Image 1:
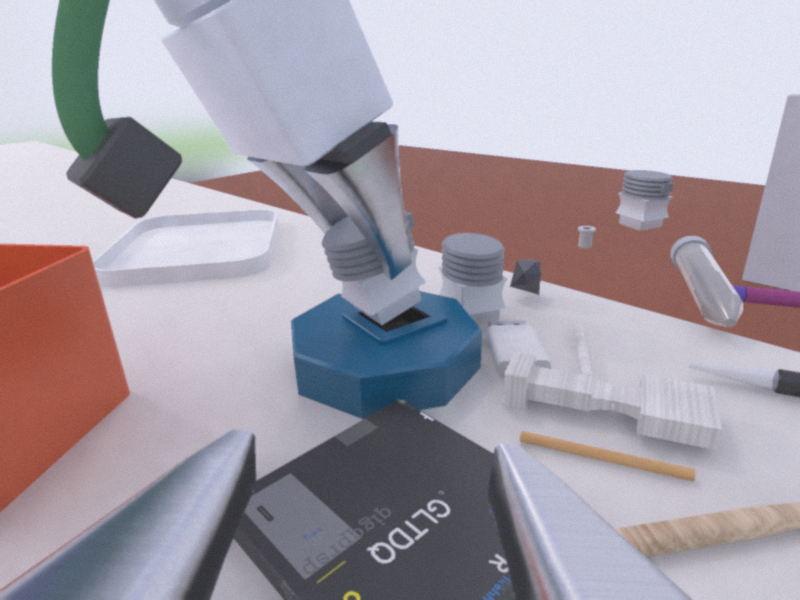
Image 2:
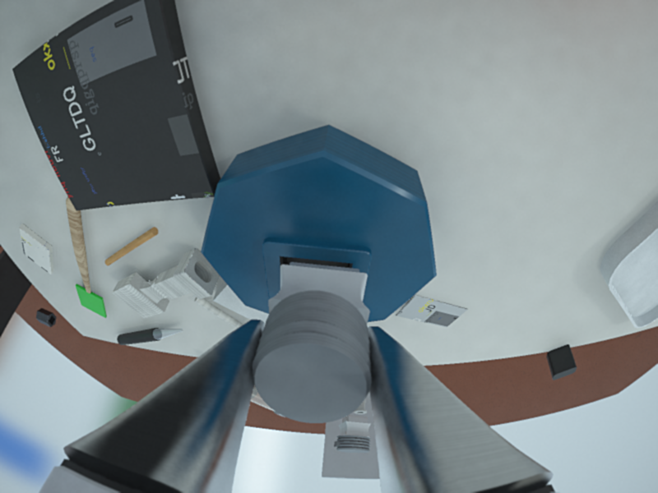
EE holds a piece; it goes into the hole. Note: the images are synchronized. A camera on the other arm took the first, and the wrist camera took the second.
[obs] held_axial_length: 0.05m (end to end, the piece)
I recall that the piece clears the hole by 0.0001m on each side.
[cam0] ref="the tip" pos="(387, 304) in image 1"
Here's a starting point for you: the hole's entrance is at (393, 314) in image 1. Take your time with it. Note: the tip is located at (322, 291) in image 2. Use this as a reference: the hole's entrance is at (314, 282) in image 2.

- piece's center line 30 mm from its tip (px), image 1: (373, 257)
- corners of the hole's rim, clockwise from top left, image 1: (359, 312), (400, 300), (429, 316), (386, 330)
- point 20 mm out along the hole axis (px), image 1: (392, 280)
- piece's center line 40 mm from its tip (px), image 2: (312, 366)
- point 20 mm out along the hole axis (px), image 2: (309, 322)
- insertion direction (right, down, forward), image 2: [0.07, -0.69, 0.72]
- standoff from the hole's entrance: 5.0 mm
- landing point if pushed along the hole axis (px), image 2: (323, 282)
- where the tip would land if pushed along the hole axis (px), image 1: (388, 312)

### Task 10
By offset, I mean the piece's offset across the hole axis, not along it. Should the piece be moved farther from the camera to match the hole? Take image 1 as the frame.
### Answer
No

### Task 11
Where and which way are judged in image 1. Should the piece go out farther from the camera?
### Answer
No

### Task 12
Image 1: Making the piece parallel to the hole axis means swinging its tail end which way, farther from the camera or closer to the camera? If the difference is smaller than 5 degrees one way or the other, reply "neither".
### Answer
farther

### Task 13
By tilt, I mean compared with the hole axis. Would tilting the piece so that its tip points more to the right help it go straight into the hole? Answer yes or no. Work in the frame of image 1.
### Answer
no

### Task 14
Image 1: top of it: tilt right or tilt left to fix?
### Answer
right
